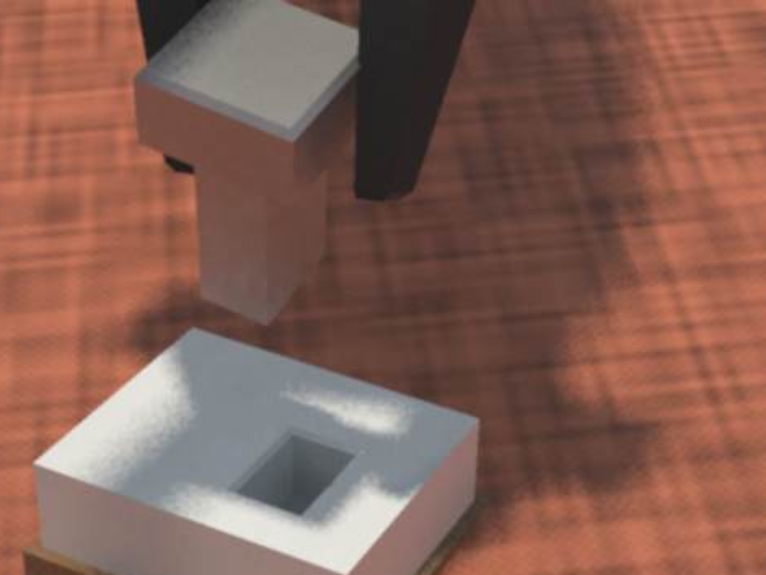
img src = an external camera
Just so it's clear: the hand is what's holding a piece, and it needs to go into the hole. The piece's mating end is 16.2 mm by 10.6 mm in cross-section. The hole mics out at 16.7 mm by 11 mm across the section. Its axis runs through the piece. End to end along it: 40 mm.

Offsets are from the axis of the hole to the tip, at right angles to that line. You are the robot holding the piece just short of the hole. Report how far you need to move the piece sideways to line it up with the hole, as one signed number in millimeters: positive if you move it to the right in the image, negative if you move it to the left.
+4.3 mm

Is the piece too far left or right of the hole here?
left

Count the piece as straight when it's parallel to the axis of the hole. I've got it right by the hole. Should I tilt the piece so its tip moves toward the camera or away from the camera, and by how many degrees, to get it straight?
Tip toward the camera, 15°

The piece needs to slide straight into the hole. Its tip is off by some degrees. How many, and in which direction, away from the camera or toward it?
15 degrees, away from the camera.

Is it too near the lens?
No
